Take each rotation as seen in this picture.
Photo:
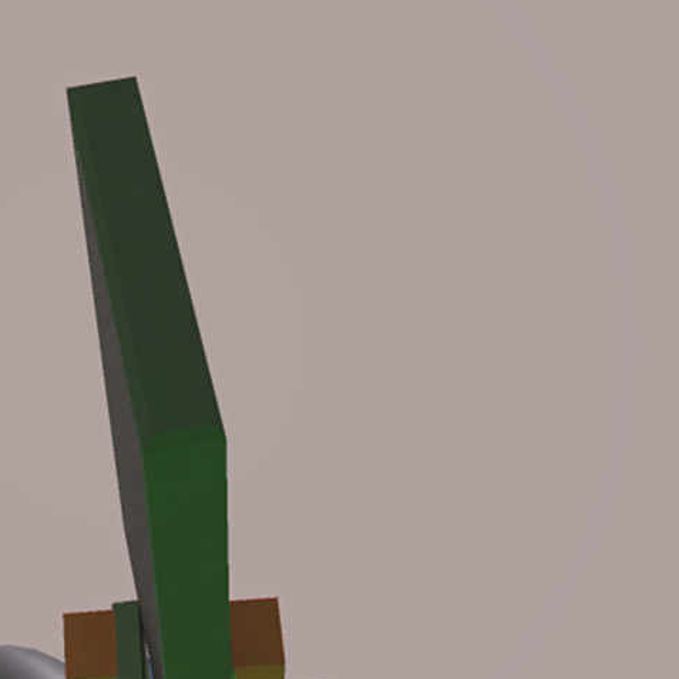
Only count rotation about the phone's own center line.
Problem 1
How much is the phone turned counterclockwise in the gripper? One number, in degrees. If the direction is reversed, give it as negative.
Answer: 7
